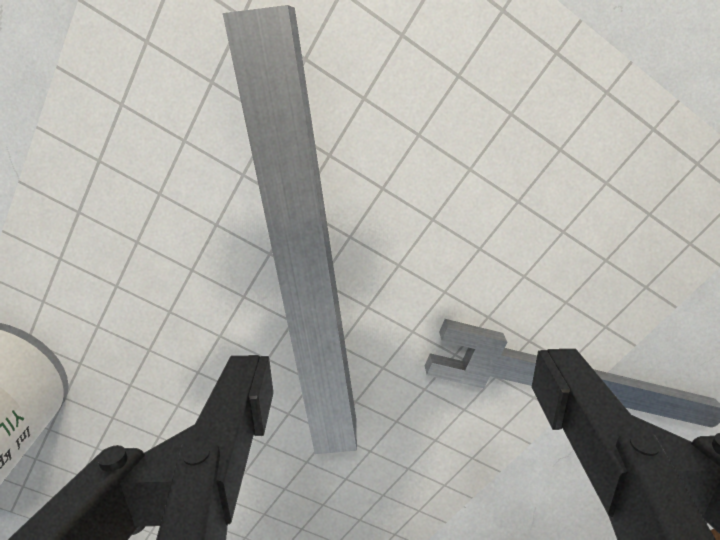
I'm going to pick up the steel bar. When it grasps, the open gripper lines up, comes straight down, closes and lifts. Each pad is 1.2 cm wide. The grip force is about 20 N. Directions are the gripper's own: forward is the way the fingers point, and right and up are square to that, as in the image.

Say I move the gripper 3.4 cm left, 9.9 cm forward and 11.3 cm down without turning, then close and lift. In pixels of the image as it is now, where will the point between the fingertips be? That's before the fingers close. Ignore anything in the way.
[317, 424]

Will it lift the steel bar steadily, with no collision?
No
